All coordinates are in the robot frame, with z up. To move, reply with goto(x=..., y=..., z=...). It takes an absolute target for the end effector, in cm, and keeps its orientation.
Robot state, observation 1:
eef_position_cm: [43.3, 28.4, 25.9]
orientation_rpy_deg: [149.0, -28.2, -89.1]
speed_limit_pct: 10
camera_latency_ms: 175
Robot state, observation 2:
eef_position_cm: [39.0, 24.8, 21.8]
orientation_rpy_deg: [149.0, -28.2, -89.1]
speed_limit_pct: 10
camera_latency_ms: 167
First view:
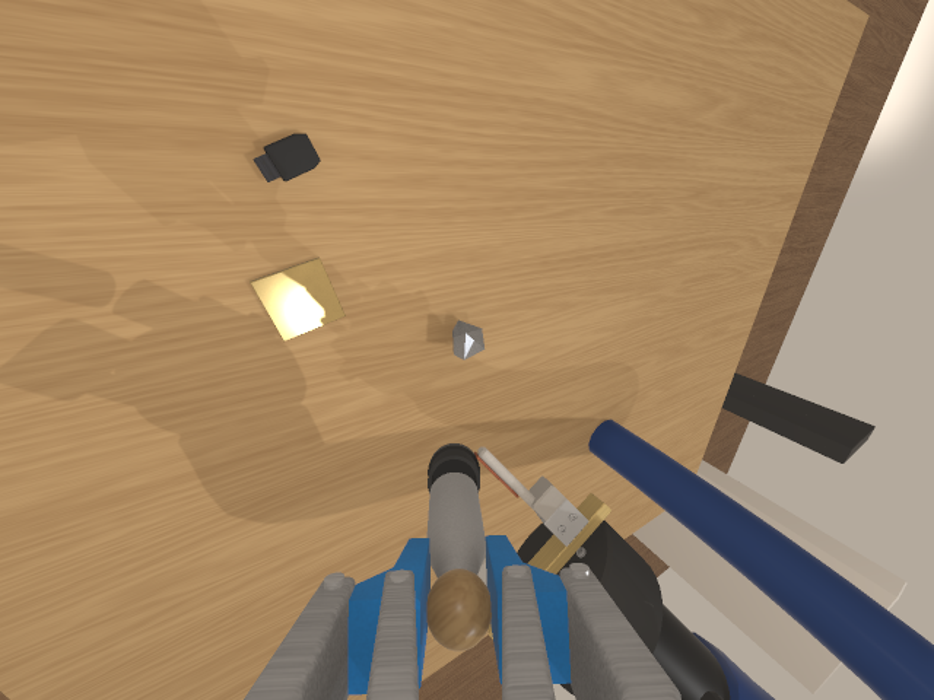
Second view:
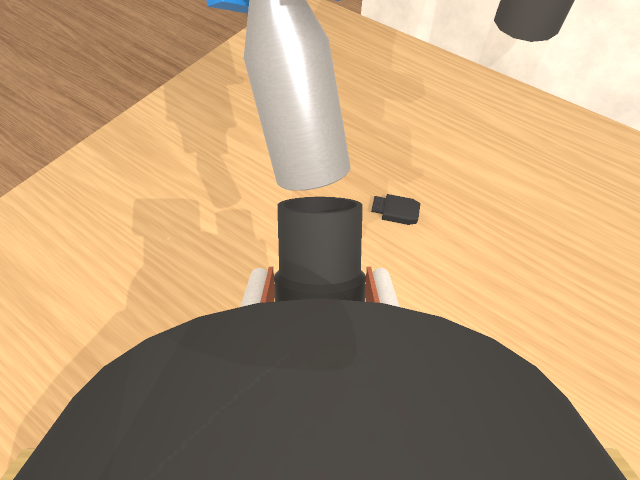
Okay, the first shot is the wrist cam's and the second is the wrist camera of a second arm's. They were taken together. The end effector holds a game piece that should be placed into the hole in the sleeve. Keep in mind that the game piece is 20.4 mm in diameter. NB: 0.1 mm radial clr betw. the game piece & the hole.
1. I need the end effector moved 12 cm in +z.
goto(x=39.0, y=24.8, z=33.8)
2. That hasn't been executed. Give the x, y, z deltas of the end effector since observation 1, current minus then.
[-4.3, -3.6, -4.1]
